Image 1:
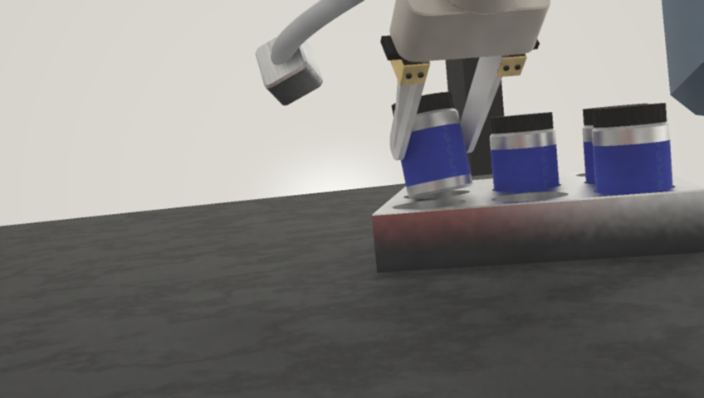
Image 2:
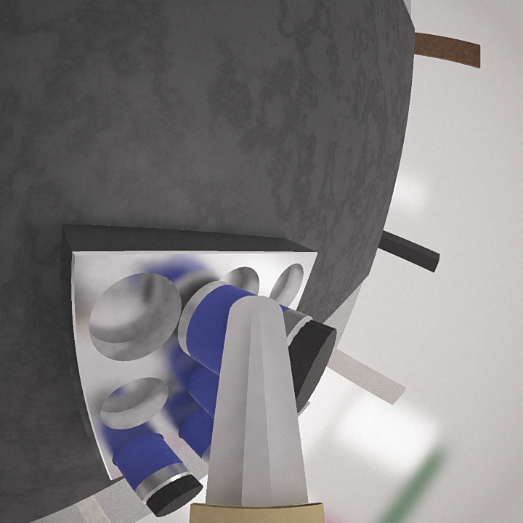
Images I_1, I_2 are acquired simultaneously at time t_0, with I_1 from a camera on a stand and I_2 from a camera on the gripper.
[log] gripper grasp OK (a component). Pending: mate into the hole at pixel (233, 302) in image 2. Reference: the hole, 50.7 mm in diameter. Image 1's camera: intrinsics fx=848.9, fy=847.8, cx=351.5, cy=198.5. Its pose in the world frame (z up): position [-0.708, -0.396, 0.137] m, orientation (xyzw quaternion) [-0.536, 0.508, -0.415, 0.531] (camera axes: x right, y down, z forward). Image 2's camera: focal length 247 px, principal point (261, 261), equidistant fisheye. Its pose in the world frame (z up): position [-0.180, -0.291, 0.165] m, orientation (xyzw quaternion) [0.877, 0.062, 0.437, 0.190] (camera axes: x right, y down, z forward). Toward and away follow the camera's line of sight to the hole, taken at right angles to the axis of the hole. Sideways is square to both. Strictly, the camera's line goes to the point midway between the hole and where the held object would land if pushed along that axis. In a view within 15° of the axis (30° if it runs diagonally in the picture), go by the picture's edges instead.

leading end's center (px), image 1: (440, 192)
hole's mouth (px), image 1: (436, 194)
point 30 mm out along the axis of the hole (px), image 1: (433, 154)
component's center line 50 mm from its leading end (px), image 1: (426, 125)
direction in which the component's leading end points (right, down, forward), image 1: [0.20, 0.98, -0.02]
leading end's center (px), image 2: (207, 318)
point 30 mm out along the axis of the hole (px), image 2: (268, 326)
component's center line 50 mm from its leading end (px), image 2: (281, 357)
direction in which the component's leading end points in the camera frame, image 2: [-0.83, -0.27, 0.50]
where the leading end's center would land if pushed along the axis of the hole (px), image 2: (203, 315)
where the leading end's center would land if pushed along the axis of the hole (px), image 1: (441, 197)
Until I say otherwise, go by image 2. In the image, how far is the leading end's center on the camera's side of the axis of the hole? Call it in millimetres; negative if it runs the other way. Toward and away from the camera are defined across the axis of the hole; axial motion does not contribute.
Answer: 17
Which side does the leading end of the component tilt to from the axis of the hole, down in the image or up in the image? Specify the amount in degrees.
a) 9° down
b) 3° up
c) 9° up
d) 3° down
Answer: a
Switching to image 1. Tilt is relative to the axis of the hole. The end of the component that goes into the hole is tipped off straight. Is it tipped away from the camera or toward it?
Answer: toward
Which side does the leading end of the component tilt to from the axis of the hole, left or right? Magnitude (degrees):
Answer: right, 7°
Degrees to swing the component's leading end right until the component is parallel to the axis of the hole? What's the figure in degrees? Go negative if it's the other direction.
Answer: -7
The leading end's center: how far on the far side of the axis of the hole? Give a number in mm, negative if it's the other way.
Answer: -24
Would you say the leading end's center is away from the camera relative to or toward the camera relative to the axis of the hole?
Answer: toward
